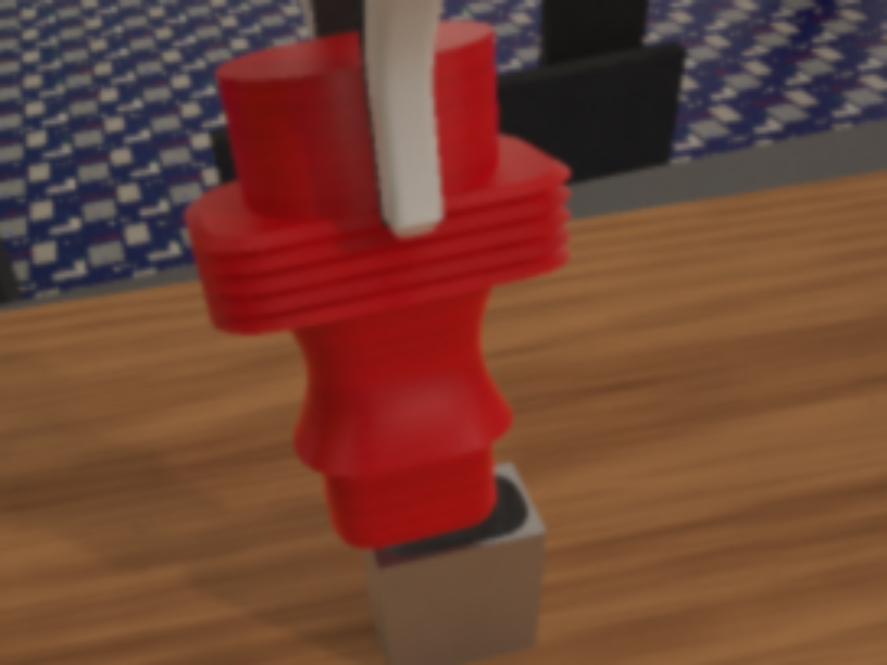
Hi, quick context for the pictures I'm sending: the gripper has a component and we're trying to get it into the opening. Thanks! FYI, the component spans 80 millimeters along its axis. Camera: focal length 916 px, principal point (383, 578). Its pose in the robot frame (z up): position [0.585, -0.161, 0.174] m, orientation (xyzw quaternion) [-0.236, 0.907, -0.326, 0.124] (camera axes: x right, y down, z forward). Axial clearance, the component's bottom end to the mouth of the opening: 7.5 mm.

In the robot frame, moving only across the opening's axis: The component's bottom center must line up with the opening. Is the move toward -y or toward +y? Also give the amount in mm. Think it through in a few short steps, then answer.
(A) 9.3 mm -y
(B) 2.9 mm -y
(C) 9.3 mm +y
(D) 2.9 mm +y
Move to the right ≈ 7.2 mm, along [-0.86, -0.51, 0.00]
Move further from the camera ≈ 6.6 mm, along [0.51, -0.86, 0.00]
y: 7.2 × -0.51 + 6.6 × -0.86 = -9.3 mm
Answer: A
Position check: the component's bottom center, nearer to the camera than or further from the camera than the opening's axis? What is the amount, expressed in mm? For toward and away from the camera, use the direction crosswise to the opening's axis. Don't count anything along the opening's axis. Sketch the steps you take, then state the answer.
Bottom at (412, 512), opening at (448, 513)
Gap along the axis ≈ 7.5 mm
Pushed straight in, it lands at (414, 538)
Its miss has a component of 23.2 px nearer to the camera
Scale that way ≈ 3.53 px/mm
Offset = 23.2 / 3.53 = 6.6 mm
Answer: 6.6 mm nearer
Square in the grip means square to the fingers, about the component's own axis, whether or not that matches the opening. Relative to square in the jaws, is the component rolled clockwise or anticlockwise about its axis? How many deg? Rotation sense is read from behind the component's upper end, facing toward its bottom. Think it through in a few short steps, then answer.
Across its bottom, its midline runs from (337, 530) to (486, 494)
Square in the fingers, that would run from (337, 530) to (486, 494)
So it's rolled about 0°
Answer: 0°
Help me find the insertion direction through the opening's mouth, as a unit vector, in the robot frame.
[0.00, 0.00, -1.00]
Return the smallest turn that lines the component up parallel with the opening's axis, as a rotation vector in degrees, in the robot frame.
[-8, -8, 0]
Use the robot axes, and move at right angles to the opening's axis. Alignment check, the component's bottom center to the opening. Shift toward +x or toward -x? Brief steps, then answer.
Move to the right ≈ 7.2 mm, along [-0.86, -0.51, 0.00]
Move further from the camera ≈ 6.6 mm, along [0.51, -0.86, 0.00]
x: 7.2 × -0.86 + 6.6 × 0.51 = -2.8 mm
Answer: -x
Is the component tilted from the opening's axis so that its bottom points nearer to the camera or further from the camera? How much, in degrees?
11° nearer
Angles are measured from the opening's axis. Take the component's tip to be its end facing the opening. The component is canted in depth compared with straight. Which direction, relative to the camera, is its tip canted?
Toward the camera
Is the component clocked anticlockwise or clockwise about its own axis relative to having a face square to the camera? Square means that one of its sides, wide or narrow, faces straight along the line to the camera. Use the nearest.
anticlockwise
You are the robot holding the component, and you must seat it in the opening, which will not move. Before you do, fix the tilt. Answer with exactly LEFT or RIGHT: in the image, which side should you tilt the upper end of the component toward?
RIGHT
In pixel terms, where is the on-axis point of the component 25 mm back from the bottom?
(397, 397)
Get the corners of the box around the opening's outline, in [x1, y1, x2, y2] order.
[369, 473, 527, 556]
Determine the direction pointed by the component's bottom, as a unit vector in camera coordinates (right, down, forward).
[0.12, 0.78, 0.61]
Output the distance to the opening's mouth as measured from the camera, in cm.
19.0 cm
